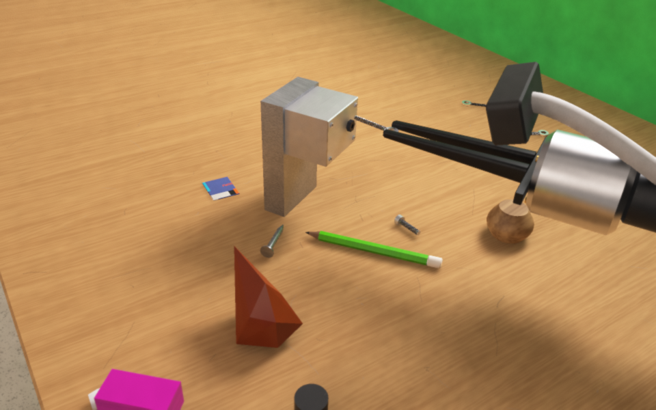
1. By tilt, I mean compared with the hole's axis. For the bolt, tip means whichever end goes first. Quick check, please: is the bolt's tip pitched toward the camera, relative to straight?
No
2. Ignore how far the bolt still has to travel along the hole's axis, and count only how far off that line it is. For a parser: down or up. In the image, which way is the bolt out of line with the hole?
up
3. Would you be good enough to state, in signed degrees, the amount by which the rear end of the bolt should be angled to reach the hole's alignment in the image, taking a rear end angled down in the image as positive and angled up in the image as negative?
-4.9°
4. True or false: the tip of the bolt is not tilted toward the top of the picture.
False
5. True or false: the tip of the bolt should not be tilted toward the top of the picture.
True
